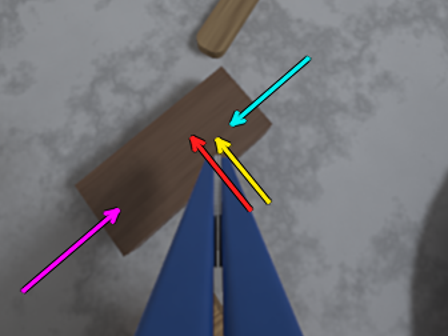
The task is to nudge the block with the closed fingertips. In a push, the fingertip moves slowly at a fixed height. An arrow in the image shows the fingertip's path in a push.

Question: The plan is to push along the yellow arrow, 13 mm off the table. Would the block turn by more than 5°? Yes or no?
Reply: Yes
